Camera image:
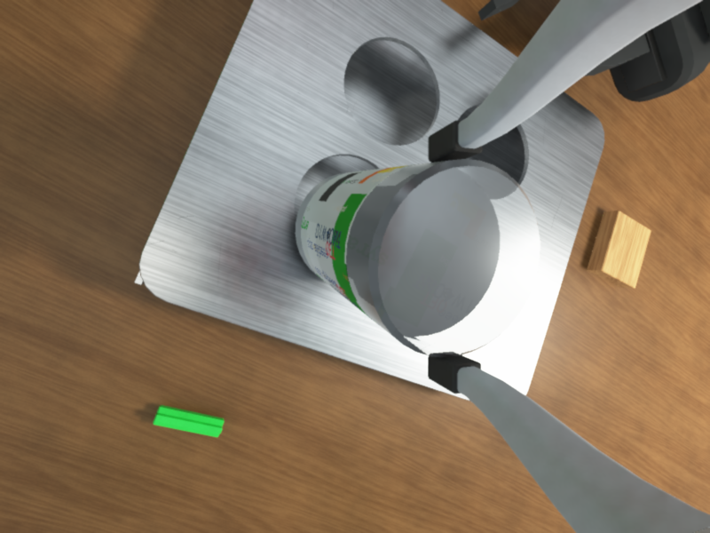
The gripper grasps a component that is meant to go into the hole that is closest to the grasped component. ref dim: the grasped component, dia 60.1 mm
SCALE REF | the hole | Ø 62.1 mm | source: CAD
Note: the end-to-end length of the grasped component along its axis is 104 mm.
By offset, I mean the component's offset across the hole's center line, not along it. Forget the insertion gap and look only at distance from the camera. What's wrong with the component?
Too close to the camera.
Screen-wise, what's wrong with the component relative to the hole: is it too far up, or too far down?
It's too far down on the screen.
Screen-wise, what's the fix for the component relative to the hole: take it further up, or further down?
Take it further up on the screen.
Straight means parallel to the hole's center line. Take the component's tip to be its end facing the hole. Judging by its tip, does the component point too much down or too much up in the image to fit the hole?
up
